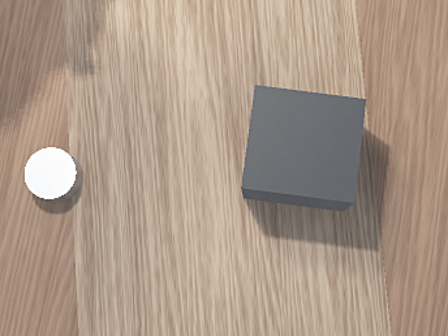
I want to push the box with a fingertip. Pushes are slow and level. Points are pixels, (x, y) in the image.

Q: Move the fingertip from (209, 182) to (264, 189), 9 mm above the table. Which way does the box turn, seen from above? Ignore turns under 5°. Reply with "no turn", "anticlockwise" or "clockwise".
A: anticlockwise
